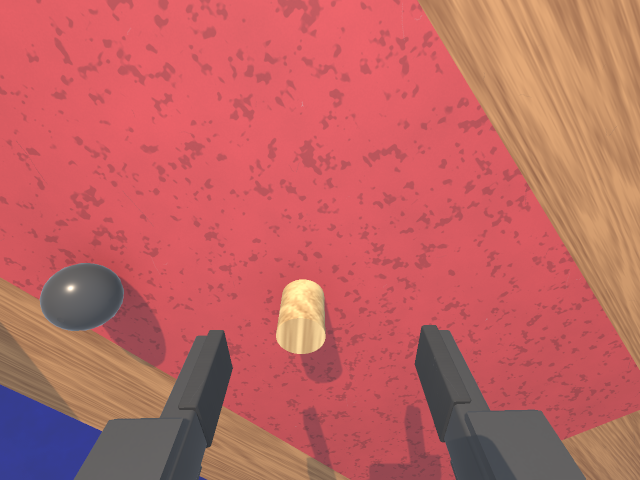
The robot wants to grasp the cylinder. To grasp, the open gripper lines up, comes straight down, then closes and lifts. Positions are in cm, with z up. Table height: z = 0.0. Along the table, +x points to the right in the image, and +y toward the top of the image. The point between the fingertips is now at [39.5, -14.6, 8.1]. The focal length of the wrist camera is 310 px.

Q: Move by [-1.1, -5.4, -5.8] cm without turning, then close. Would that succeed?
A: Yes.

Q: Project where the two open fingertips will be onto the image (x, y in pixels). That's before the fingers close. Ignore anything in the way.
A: [245, 336] and [360, 333]

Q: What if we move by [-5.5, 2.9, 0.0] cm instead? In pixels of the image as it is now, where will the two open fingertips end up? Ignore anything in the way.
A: [54, 290] and [267, 285]

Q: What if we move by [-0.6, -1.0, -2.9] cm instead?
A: [234, 316] and [384, 313]

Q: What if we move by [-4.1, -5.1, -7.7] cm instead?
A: [207, 313] and [313, 311]

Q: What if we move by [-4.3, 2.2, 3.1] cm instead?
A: [19, 383] and [296, 377]
